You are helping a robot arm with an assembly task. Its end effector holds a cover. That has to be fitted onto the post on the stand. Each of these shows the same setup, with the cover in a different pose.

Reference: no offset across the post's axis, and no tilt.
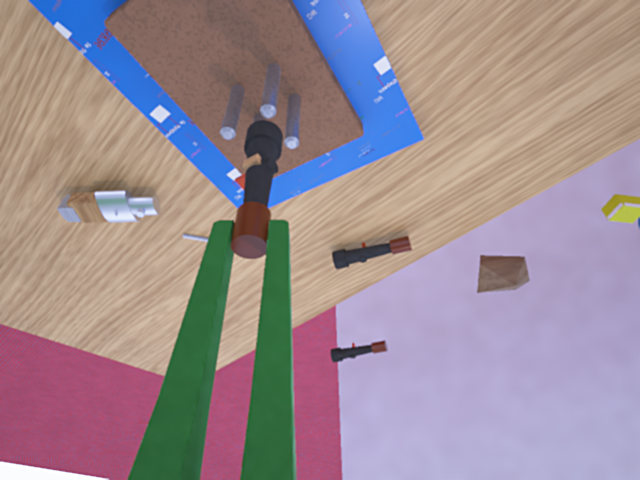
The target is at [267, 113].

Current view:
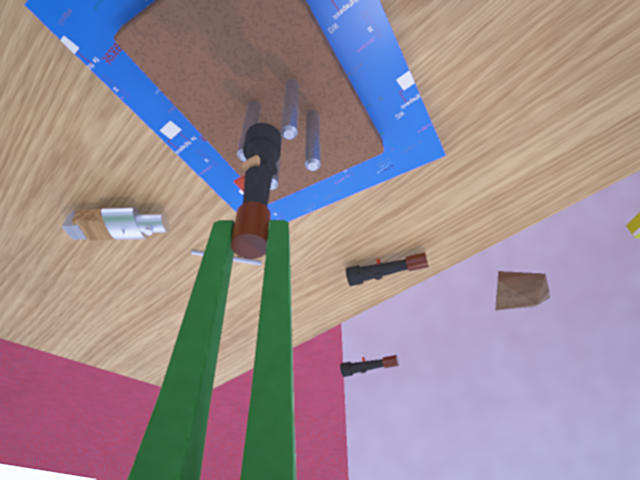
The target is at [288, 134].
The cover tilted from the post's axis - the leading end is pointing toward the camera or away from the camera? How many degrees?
Away, 2°
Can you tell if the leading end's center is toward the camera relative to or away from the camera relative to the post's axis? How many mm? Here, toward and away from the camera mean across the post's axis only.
Away, 3.3 mm
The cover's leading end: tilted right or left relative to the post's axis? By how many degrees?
0°
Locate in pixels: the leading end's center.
[263, 138]

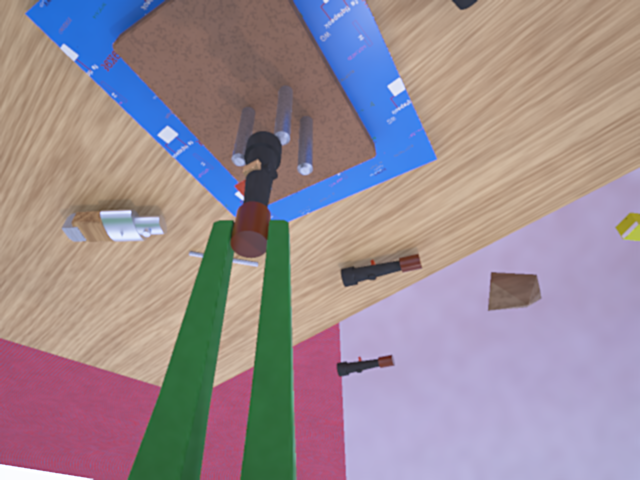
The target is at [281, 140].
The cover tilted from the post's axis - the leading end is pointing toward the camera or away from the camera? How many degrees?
Away, 6°
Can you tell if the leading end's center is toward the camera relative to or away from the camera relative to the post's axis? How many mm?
Away, 2.0 mm
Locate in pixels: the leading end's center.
[264, 146]

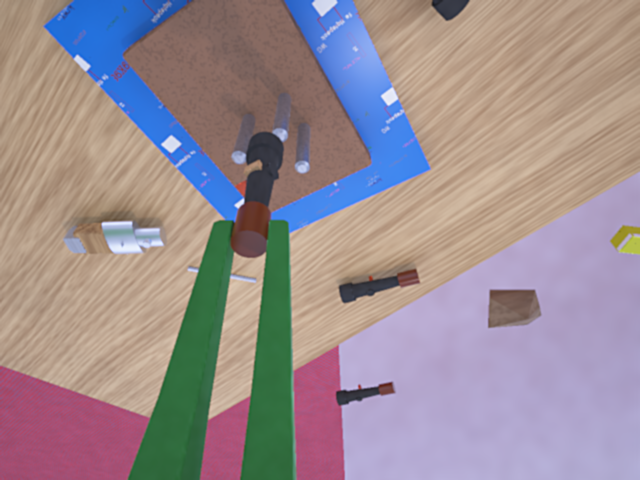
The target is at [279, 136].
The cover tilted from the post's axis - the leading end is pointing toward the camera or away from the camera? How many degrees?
0°
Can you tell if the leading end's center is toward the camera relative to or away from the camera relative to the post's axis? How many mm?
Toward, 0.5 mm
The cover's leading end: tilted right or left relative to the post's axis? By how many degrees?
0°
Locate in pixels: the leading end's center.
[266, 147]

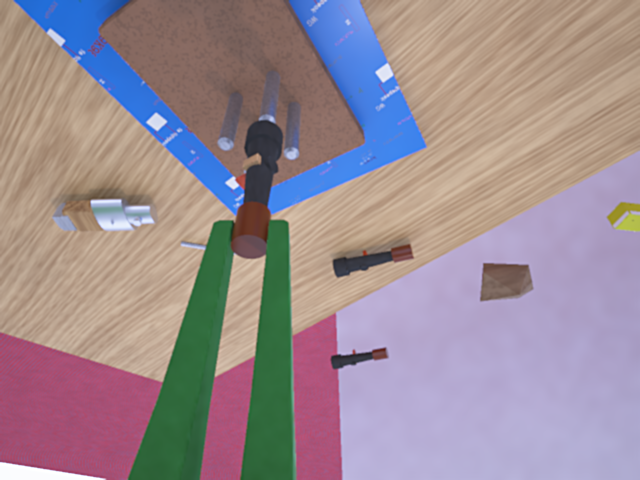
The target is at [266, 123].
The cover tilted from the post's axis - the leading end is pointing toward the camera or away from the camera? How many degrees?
0°
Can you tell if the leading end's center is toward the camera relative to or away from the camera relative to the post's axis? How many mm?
0.0 mm
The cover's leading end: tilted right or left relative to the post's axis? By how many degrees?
0°
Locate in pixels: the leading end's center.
[265, 135]

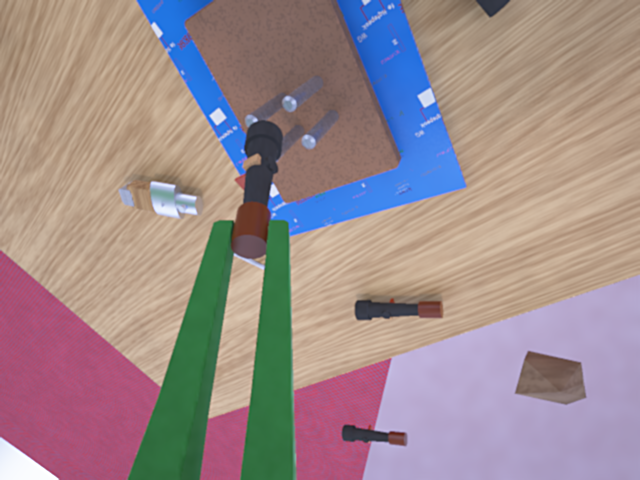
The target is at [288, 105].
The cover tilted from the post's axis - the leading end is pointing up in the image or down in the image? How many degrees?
Up, 13°
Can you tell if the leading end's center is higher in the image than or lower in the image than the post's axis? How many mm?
Lower, 5.5 mm
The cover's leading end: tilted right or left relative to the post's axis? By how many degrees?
Left, 18°
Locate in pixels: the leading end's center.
[264, 135]

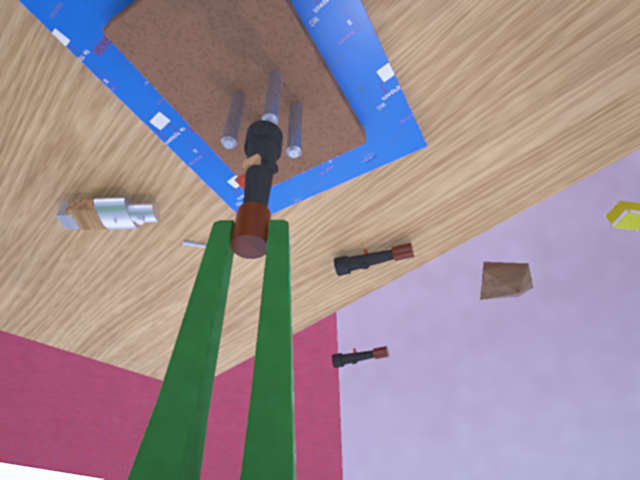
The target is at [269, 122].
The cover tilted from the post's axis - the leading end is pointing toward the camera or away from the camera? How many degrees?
0°
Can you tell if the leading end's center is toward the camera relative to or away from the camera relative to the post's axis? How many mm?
Toward, 0.6 mm
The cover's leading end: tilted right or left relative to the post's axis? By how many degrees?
0°
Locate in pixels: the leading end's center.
[264, 135]

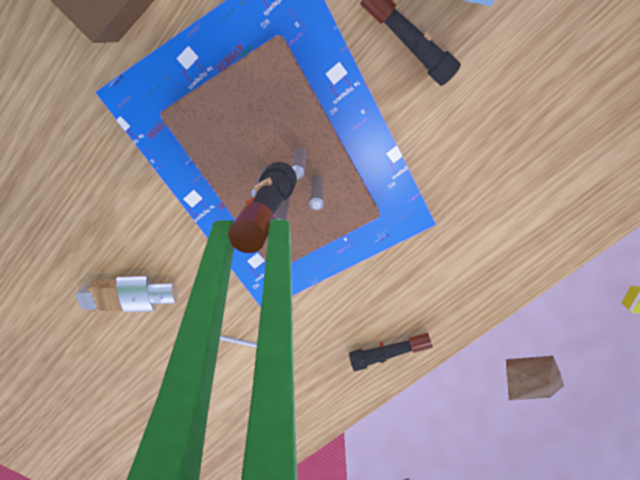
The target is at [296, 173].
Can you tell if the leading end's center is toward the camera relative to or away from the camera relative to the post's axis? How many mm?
Toward, 2.3 mm
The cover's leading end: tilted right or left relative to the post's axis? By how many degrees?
Right, 5°
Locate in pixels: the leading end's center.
[280, 178]
